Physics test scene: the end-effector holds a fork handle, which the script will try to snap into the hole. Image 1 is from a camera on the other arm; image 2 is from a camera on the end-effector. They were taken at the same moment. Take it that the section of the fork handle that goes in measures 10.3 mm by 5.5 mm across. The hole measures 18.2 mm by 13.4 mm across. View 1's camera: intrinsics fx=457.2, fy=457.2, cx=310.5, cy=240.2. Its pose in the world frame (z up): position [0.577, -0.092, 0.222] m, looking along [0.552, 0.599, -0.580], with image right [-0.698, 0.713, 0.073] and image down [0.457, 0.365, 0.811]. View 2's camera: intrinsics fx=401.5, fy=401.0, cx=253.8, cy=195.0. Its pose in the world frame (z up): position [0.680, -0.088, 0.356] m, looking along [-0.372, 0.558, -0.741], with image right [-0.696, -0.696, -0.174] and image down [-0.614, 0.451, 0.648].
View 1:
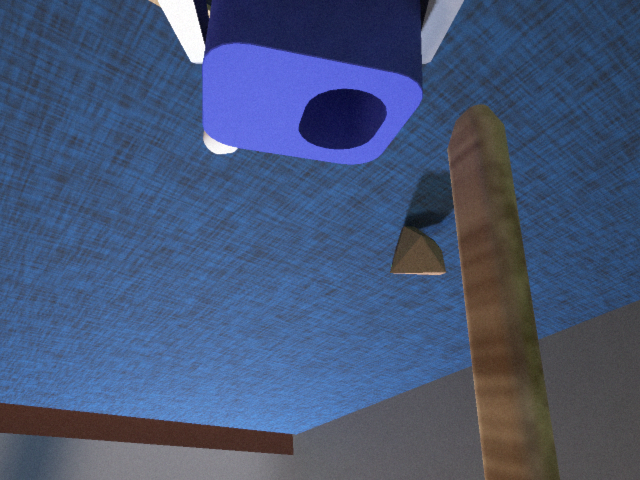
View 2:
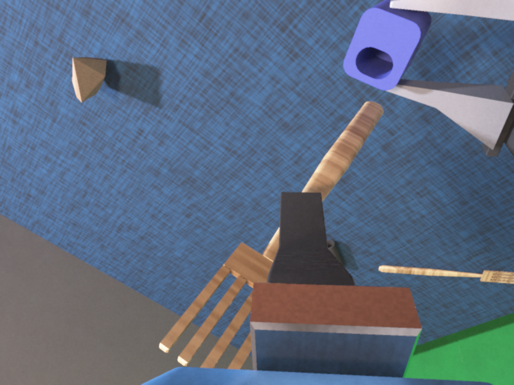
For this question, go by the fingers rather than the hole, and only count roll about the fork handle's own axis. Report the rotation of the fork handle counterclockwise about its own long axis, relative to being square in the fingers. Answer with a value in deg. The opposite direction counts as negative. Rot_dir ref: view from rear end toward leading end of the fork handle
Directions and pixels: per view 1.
-19
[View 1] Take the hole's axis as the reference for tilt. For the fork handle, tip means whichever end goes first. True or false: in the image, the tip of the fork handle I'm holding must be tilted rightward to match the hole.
True
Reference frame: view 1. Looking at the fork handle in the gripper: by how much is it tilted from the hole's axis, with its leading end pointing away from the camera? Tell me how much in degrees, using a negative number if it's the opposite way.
-2
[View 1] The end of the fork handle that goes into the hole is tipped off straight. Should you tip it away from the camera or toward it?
away
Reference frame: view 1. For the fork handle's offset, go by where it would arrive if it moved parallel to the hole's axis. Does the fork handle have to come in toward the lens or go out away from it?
out
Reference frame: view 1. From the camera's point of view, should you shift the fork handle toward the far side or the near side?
The far side
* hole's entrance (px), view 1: (341, 122)
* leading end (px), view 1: (471, 115)
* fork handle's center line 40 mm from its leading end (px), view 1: (508, 388)
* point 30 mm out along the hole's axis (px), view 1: (334, 299)
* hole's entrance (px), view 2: (373, 63)
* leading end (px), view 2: (375, 105)
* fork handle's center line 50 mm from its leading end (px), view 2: (343, 151)
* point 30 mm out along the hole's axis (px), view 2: (357, 80)
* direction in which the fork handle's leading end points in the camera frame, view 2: [0.48, -0.53, 0.70]
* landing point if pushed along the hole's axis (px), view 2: (376, 105)
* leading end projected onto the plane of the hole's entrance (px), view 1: (471, 108)
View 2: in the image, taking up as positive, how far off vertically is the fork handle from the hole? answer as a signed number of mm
-20.1 mm
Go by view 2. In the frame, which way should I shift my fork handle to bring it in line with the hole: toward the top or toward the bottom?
top
